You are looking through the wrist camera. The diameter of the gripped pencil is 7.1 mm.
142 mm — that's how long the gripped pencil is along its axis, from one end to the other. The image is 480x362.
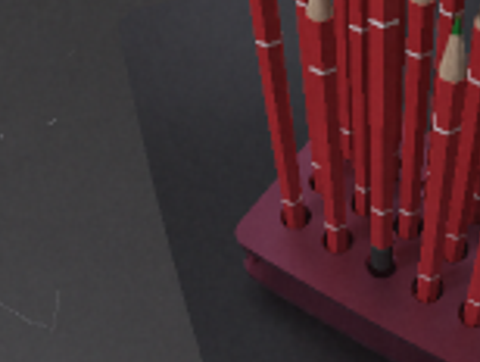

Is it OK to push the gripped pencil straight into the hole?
Yes. It's lined up and straight, so push it straight in.

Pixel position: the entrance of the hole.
(381, 264)

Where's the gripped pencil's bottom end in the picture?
(381, 261)

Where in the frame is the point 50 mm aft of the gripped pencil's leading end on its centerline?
(382, 174)

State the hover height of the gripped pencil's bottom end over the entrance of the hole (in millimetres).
2.8 mm

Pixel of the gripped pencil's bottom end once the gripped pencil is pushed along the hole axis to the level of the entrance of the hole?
(381, 265)

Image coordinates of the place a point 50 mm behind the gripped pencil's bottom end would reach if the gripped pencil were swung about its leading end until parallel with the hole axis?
(382, 175)
